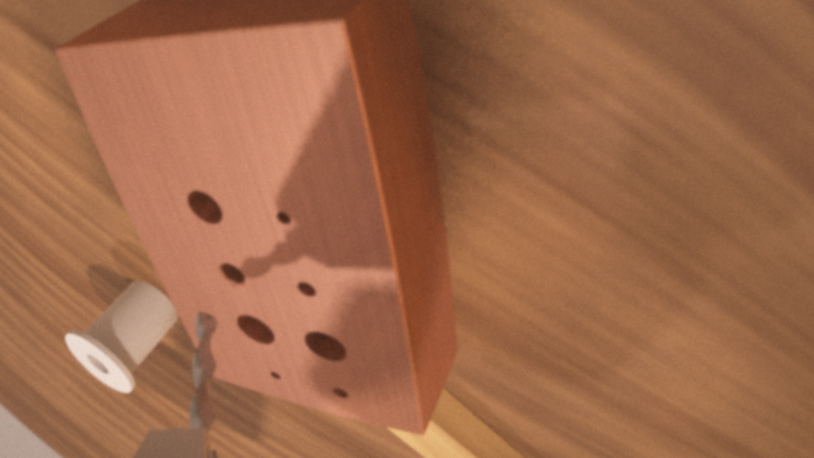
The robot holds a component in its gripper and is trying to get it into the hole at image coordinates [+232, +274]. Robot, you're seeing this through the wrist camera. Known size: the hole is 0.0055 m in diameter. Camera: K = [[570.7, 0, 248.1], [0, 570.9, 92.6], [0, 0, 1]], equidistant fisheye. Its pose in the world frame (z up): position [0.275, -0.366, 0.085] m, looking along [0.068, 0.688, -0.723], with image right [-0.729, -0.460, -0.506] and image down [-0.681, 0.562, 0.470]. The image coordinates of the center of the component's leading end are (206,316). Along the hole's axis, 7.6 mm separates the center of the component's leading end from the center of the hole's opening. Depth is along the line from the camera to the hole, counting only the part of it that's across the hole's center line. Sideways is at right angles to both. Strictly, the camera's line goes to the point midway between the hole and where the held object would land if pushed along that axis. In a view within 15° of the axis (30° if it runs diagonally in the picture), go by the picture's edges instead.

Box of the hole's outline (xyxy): [220, 264, 244, 284]
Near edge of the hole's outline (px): (236,268)
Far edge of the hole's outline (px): (227,280)
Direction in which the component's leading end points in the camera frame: [-0.02, -0.40, 0.92]
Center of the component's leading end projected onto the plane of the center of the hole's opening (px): (227,291)
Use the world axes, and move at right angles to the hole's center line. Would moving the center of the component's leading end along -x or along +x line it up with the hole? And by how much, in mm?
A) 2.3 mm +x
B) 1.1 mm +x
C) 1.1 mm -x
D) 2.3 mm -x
A
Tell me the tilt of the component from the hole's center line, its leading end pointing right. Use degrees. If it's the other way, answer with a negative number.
-24.3
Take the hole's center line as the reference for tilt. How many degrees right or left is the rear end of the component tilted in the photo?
24.3° right.
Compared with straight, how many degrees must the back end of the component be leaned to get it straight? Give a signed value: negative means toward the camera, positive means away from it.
+23.0°
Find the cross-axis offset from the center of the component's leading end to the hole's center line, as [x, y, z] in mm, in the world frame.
[2.3, -6.2, 0.0]
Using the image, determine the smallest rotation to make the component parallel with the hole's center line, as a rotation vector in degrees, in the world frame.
[-25, 21, 0]
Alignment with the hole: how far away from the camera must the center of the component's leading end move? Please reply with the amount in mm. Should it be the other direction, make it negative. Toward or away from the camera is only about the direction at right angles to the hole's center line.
-6.5
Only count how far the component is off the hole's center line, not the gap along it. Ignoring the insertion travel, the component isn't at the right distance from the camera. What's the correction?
Bring it closer to the camera.
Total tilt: 33.0°
